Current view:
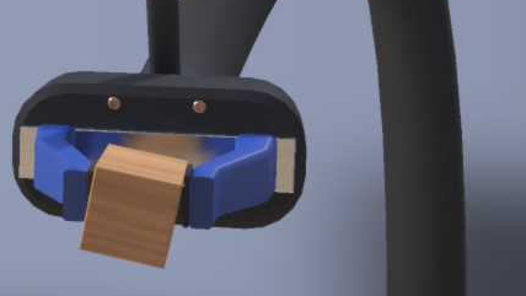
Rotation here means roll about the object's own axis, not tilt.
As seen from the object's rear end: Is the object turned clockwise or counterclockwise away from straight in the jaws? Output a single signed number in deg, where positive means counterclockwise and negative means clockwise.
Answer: 10

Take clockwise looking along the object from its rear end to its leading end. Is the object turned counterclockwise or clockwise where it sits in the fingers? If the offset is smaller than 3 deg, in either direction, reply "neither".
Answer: counterclockwise

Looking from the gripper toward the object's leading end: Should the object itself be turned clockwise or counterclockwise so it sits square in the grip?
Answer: clockwise
